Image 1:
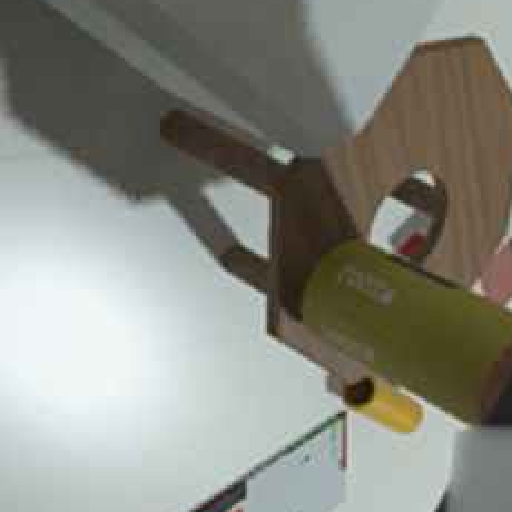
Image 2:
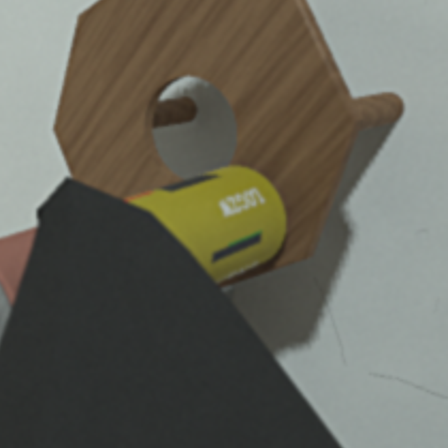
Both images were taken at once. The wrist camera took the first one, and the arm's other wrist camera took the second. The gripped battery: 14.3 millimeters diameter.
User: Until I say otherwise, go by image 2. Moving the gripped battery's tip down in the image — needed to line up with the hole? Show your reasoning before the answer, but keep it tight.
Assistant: Tip at (241,214), hole at (188,131)
Gap along the axis ≈ 2.0 mm
Pushed straight in, it lands at (249,212)
Its miss has a component of 93.5 px down in the image
Scale that way ≈ 6.83 px/mm
Offset = 93.5 / 6.83 = 13.7 mm
So: No

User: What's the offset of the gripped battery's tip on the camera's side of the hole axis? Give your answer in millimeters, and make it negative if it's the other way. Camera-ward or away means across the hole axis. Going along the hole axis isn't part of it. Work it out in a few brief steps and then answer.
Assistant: Image 2: tip at (241,214), hole at (188,131)
Image 1: tip at (342,290), hole at (410,227)
Let g be the gap along the axis, d the offset away from image 2's camera, and s the offset downward in image 2
s ≈ 13.7 mm
In image 2 it looks -5.1 mm out along the axis: 0.56 g + 0.82 d - 0.08 s = -5.1
In image 1 it looks -4.0 mm out along the axis: 0.82 g - 0.23 d - 0.52 s = -4.0
Solving: g = 2.0 mm, d = -6.3 mm
So: 6.3

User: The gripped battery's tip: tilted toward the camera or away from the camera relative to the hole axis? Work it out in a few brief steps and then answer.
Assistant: If it were straight, the gripped battery would be seen about 32° from end-on
It's seen about 36° from end-on
Its tail end leans 36 - 32 = 4° away from the camera, so its tip points toward the camera
So: Toward

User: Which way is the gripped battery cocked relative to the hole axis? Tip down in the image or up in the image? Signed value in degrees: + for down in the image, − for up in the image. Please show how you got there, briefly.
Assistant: Tip at (241,214)
30 mm back along its center line: (100,268)
If it were straight, that would be at (109,258)
The difference has a component of 8.9 px down in the image
At about 8.44 px/mm, that's 8.9 / 8.44 = 1.1 mm
Its tail end leans asin(1.1 / 30) = 2° that way, so its tip points up in the image
So: -2
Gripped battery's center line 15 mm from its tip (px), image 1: (428,334)
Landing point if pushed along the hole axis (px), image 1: (331,284)
